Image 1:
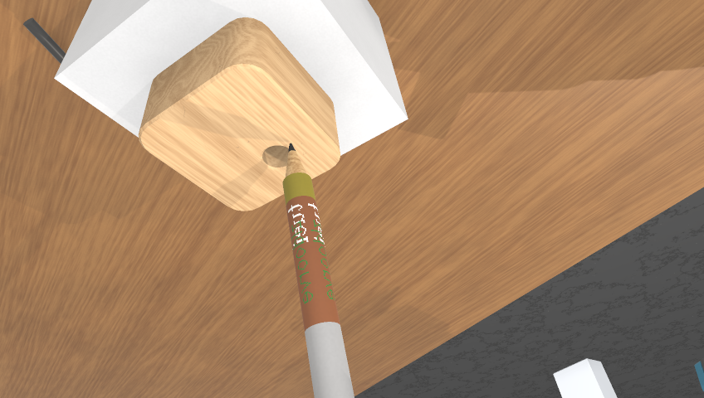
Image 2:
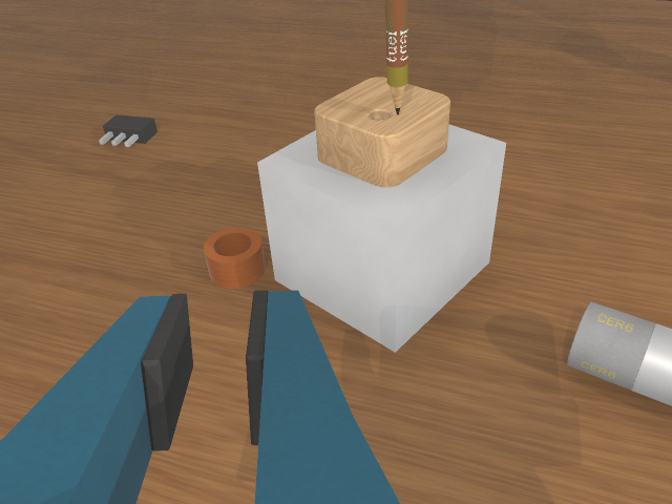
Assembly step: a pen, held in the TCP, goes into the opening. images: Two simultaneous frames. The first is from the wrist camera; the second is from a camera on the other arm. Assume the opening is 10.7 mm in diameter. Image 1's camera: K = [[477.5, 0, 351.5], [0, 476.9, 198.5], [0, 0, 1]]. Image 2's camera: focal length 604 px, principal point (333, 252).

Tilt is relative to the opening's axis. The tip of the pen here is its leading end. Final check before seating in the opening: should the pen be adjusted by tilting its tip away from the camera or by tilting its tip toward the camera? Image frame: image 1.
It should be adjusted by tilting its tip 3° away from the camera.
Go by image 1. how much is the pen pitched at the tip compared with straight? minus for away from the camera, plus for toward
+3°
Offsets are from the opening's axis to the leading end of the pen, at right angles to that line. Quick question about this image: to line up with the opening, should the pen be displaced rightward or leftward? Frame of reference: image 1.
It should be displaced leftward.
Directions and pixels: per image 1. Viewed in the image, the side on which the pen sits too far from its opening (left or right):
Right
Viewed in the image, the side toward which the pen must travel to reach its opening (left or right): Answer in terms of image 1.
Left
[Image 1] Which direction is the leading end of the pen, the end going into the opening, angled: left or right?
left
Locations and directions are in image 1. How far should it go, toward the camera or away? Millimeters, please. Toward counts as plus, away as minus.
-7.6 mm
